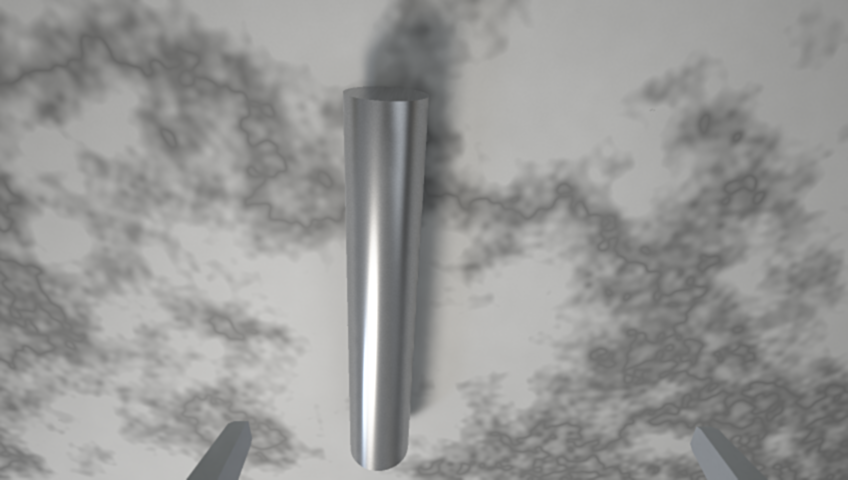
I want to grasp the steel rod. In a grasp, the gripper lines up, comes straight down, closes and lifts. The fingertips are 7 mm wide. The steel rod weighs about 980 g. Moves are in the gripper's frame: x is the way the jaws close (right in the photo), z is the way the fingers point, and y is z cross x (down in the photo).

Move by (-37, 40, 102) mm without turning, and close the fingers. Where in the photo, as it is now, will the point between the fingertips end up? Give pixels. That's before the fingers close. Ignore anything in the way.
(365, 310)

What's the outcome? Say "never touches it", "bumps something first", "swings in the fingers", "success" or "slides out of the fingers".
success

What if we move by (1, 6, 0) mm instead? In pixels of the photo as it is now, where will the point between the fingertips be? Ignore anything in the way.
(475, 452)

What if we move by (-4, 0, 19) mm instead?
(449, 369)

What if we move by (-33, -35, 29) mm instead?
(333, 229)

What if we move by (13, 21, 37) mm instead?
(499, 382)
